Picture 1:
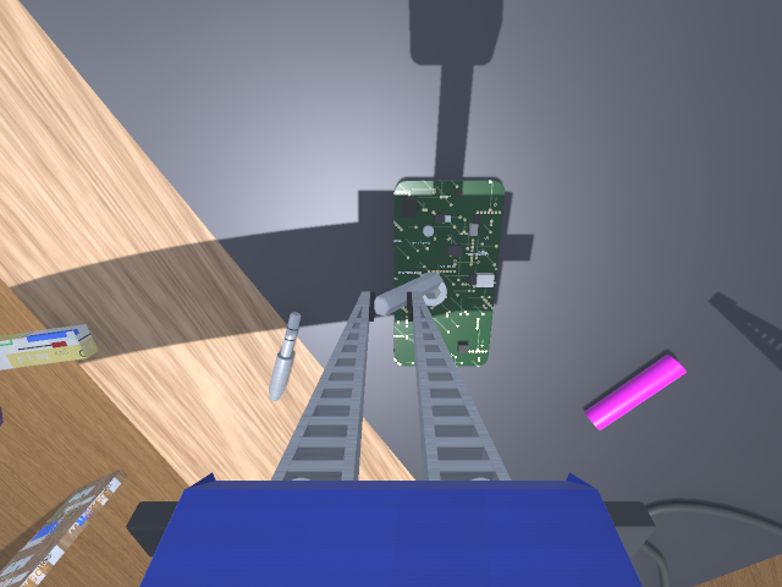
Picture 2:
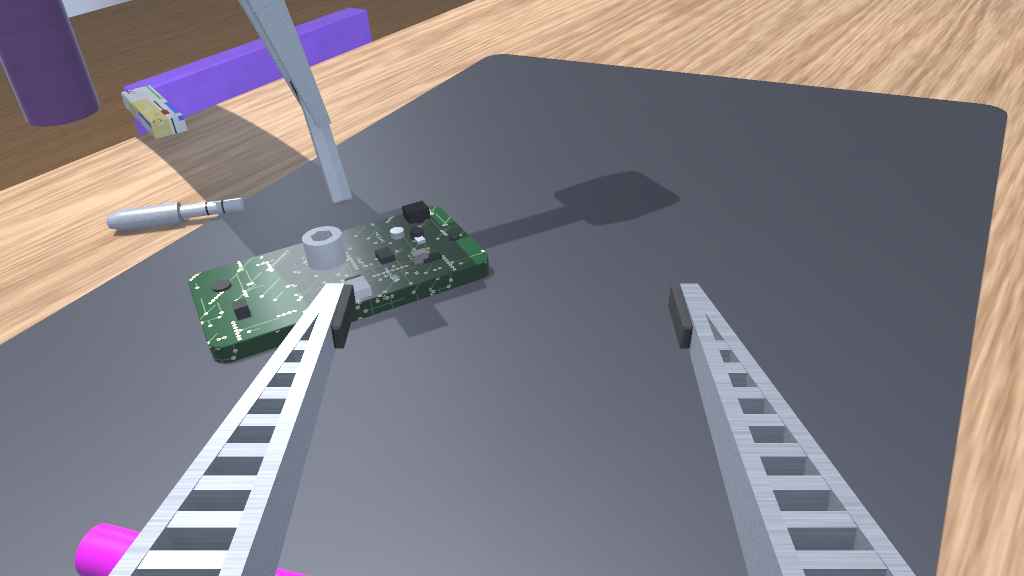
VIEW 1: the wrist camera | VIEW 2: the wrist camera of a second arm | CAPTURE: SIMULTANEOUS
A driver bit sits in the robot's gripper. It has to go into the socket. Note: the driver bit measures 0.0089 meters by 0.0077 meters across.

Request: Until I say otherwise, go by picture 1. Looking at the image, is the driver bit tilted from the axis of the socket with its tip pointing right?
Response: yes
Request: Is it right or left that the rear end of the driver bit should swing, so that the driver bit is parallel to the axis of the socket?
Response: right
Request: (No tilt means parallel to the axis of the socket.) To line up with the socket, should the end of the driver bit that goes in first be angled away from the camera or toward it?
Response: toward
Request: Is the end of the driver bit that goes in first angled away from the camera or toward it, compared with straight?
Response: away
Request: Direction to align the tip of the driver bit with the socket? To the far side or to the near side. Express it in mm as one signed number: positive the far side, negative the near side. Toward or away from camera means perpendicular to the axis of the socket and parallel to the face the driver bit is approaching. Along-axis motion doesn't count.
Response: 11
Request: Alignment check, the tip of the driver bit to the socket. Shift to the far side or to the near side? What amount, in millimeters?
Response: 11 mm to the far side
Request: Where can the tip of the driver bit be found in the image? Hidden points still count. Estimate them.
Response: (434, 279)
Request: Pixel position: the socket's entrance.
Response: (432, 292)
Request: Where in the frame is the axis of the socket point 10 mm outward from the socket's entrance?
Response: (434, 298)
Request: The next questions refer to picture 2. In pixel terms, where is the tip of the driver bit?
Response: (342, 202)
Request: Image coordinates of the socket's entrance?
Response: (321, 235)
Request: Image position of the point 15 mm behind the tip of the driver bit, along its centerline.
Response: (331, 166)
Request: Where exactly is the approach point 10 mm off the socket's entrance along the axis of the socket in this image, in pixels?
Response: (316, 213)
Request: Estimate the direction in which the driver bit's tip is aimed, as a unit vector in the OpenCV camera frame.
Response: [0.30, 0.96, 0.02]
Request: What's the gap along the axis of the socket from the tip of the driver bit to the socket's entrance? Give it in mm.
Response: 12 mm
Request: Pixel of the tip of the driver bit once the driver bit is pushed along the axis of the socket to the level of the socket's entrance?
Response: (347, 227)
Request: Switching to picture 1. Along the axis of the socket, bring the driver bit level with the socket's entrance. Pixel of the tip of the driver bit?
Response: (432, 272)
